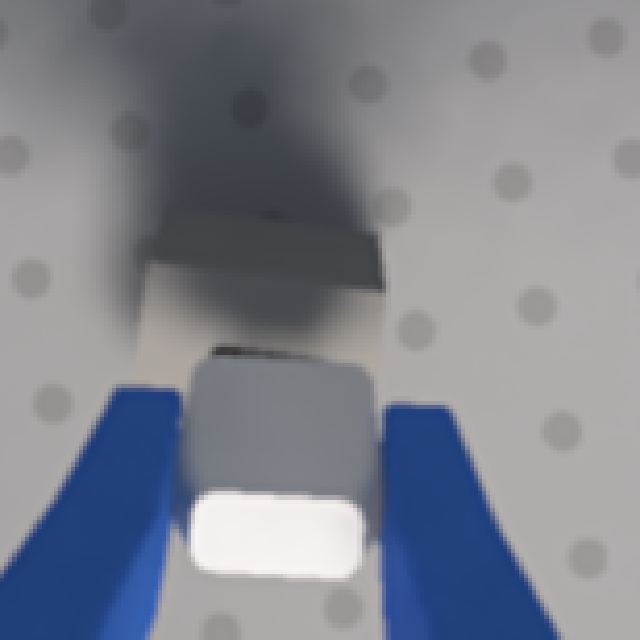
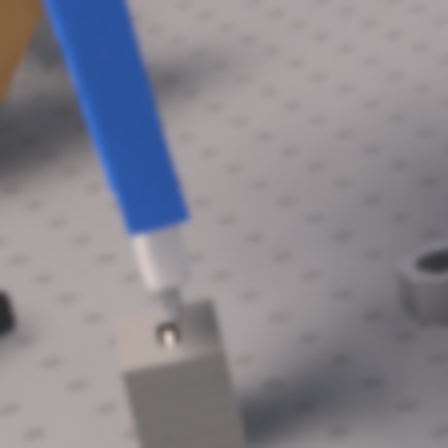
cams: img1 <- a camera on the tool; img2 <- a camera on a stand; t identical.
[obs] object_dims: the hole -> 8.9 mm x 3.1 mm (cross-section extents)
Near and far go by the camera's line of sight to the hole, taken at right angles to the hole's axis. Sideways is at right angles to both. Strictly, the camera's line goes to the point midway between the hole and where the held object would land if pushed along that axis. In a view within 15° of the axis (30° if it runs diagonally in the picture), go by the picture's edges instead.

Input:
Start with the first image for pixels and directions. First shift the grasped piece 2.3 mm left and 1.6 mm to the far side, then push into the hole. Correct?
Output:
Not yet. Turn the grasped piece 4 degrees clockwise, as seen from its tail end. Then make that move, and slide it straight in.
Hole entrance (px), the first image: (256, 368)
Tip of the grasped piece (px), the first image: (282, 368)
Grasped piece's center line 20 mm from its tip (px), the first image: (279, 461)
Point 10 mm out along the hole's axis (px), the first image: (252, 410)
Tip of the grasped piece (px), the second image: (174, 312)
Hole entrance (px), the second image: (167, 334)
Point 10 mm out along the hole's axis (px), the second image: (154, 275)
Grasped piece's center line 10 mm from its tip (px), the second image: (160, 253)
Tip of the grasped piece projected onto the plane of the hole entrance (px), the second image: (180, 337)
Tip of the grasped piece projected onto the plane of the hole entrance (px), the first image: (283, 351)

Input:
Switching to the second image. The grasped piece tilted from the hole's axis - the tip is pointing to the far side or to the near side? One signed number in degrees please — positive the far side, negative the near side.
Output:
0

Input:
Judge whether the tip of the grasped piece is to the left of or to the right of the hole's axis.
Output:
Right

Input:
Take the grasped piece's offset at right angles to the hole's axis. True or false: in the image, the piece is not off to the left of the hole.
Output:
True
